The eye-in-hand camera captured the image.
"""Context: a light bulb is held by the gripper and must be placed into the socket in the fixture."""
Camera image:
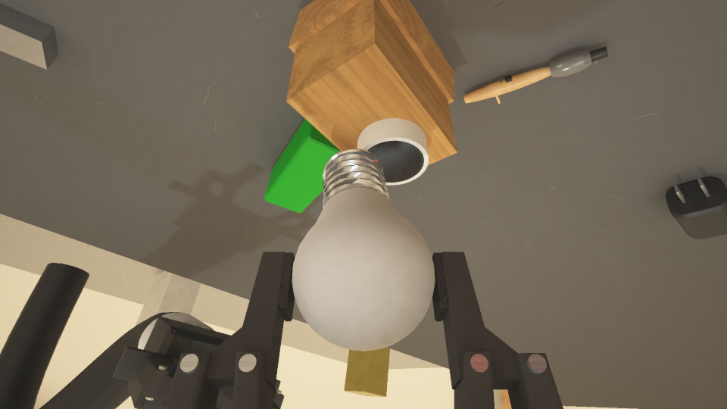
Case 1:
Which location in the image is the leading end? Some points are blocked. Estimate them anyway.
(353, 172)
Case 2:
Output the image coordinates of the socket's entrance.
(392, 163)
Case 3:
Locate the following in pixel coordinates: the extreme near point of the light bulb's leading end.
(351, 149)
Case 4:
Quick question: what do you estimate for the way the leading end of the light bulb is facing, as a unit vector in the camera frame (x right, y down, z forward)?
[-0.08, -0.67, 0.74]
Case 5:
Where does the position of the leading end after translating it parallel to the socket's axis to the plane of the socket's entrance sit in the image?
(353, 160)
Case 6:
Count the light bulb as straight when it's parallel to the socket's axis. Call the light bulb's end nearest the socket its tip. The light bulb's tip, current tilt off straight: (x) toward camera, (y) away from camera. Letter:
y
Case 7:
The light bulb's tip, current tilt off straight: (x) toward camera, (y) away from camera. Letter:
y
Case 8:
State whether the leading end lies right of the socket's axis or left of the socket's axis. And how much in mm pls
Left, 17.1 mm
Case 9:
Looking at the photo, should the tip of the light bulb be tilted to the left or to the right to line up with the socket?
To the right.
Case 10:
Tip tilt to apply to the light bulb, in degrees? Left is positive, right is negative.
-5°
